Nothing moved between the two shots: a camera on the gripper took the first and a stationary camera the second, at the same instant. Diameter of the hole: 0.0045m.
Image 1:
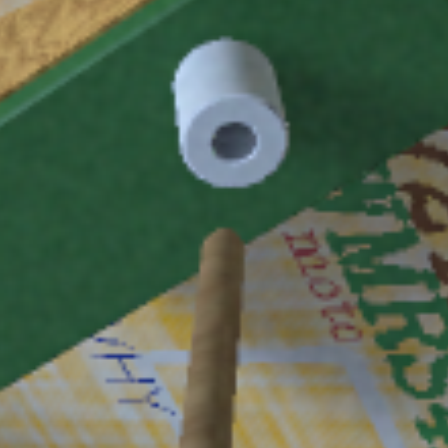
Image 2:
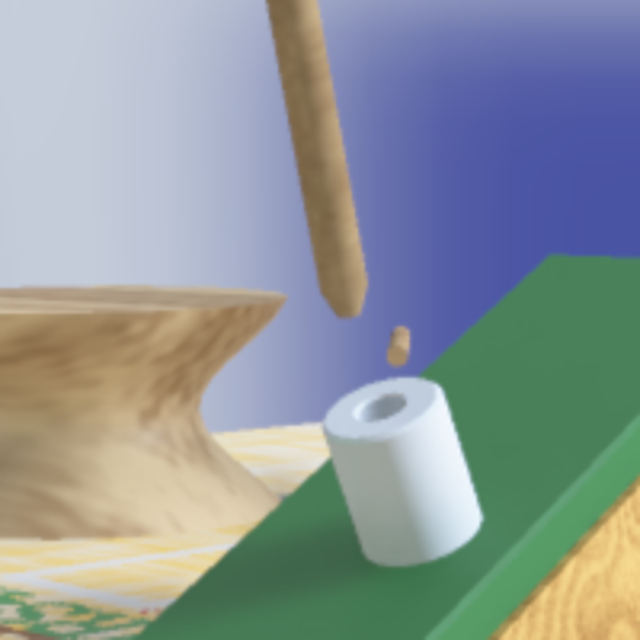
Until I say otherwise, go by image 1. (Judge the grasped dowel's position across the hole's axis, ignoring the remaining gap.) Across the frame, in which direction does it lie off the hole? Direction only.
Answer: left

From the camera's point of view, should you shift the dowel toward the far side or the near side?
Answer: The near side

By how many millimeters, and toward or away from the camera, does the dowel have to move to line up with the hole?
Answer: 6.9 mm toward the camera.

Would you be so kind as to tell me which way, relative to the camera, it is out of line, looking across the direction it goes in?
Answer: Away from the camera

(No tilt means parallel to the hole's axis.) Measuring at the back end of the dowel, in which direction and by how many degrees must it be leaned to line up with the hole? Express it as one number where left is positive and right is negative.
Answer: -7.3°

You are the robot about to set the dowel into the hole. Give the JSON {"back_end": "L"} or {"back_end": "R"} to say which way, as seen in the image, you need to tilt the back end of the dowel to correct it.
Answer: {"back_end": "R"}

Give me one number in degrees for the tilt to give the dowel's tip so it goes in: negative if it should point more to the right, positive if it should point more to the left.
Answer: +7.3°
